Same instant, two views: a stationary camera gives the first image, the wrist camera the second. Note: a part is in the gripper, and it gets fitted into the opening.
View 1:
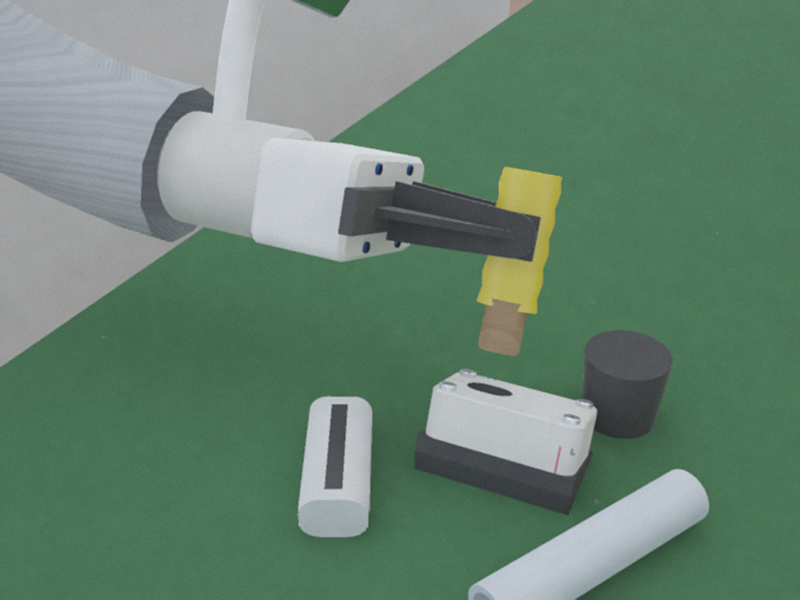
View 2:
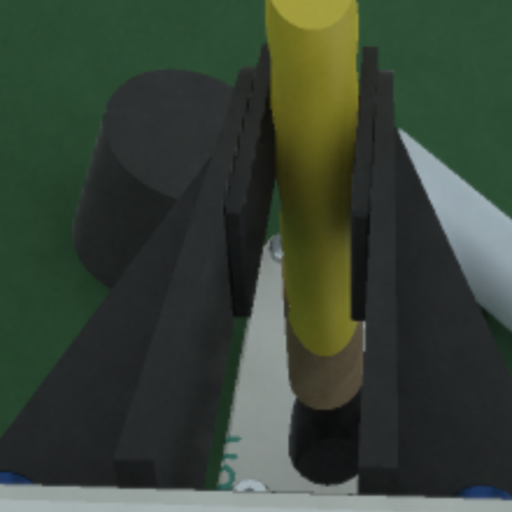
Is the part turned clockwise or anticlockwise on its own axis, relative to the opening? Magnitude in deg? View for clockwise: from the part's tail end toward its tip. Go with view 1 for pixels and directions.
anticlockwise, 9 degrees
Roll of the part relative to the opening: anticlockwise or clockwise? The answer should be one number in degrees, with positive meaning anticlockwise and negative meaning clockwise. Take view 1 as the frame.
9
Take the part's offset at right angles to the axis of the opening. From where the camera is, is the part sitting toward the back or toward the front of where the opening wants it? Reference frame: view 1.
back
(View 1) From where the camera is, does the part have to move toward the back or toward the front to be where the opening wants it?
front
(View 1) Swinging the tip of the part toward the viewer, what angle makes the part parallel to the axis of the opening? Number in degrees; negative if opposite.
-1
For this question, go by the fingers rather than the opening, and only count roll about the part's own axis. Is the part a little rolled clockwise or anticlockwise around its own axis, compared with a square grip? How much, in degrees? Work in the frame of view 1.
anticlockwise, 9 degrees
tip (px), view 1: (498, 350)
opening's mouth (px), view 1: (489, 389)
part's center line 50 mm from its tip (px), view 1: (522, 227)
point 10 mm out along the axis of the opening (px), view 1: (494, 365)
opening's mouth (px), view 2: (331, 427)
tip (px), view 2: (325, 362)
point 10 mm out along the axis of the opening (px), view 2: (331, 389)
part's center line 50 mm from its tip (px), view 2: (315, 115)
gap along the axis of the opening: 16.3 mm
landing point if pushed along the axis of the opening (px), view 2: (326, 426)
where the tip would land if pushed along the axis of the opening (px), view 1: (490, 388)
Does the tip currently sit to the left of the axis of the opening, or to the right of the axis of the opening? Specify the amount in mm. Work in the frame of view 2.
left, 0.9 mm
